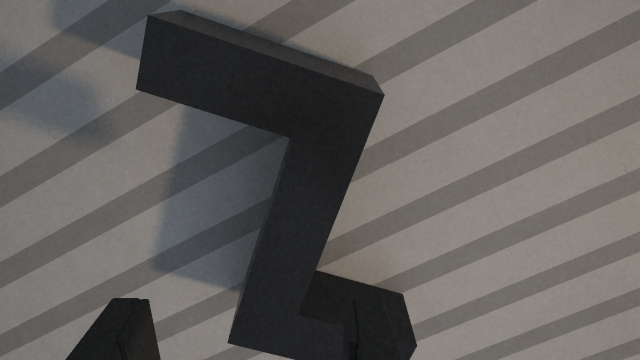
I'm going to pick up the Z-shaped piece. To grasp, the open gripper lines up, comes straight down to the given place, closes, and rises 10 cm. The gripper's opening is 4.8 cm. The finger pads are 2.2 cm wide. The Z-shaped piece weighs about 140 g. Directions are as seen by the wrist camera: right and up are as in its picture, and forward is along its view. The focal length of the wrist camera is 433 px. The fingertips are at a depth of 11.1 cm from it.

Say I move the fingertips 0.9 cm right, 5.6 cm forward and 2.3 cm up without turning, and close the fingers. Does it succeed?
Yes.

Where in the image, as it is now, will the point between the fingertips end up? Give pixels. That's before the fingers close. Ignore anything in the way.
(297, 222)

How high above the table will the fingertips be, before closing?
1.9 cm
